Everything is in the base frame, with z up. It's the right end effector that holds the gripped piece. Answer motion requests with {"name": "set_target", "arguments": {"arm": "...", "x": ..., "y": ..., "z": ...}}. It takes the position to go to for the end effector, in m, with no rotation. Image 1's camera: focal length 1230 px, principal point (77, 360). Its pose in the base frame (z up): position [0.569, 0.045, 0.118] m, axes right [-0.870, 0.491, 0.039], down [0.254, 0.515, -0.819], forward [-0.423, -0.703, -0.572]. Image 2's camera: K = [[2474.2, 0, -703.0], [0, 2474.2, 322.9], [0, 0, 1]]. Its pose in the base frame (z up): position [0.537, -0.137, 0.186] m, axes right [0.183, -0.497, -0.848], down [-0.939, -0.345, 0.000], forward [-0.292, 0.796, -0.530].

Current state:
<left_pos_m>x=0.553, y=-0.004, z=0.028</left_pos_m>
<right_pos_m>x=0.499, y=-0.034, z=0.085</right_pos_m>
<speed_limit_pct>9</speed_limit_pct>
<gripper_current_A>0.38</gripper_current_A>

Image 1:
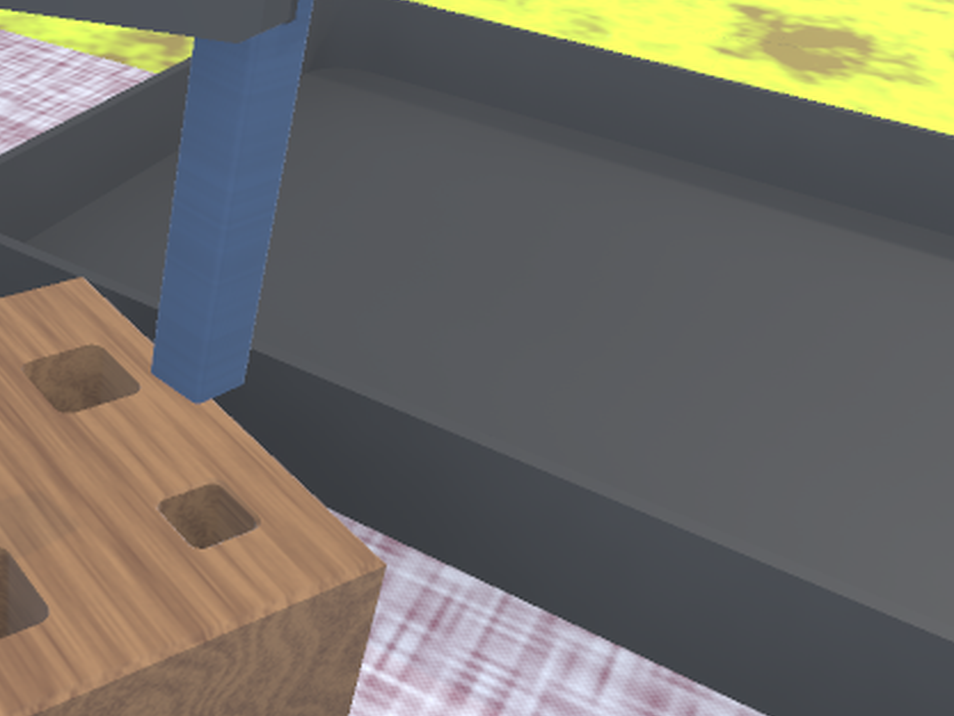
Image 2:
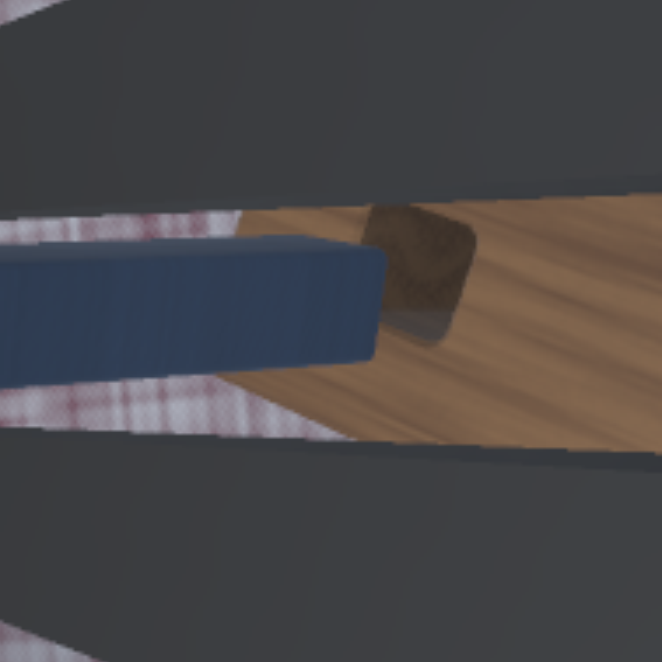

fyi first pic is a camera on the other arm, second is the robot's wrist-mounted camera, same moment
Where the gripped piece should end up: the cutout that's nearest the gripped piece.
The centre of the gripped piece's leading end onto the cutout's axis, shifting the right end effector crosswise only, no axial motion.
{"name": "set_target", "arguments": {"arm": "right", "x": 0.499, "y": -0.029, "z": 0.085}}
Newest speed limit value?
9%
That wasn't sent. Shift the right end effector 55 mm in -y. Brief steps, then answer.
Now at x=0.499, y=-0.034, z=0.085
Move by x=0.000, y=-0.055, z=0.000
x: 0.499 + 0.000 = 0.499
y: -0.034 - 0.055 = -0.089
z: 0.085 + 0.000 = 0.085
So: {"name": "set_target", "arguments": {"arm": "right", "x": 0.499, "y": -0.089, "z": 0.085}}
